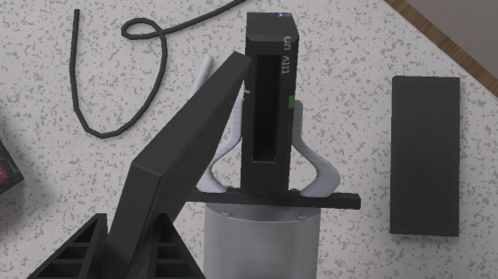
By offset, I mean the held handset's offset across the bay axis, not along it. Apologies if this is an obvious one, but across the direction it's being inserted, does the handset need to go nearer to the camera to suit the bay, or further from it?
further
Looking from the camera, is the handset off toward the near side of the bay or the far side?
Near side
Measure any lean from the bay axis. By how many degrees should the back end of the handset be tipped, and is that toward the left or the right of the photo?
10°, toward the right.
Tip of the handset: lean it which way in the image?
Left
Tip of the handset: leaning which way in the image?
Right
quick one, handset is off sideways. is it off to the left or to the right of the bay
to the left
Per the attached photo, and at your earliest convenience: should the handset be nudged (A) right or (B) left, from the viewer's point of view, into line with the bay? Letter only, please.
A
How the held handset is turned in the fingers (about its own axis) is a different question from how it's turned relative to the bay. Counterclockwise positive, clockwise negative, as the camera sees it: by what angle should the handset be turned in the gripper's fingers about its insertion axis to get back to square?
19°
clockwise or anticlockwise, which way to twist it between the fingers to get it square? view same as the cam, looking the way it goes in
anticlockwise
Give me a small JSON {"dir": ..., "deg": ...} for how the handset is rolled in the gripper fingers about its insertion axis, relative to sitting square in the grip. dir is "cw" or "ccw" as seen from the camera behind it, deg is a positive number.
{"dir": "cw", "deg": 19}
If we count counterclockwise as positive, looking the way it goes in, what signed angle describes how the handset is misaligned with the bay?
-18°
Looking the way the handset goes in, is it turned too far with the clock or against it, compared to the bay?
With it
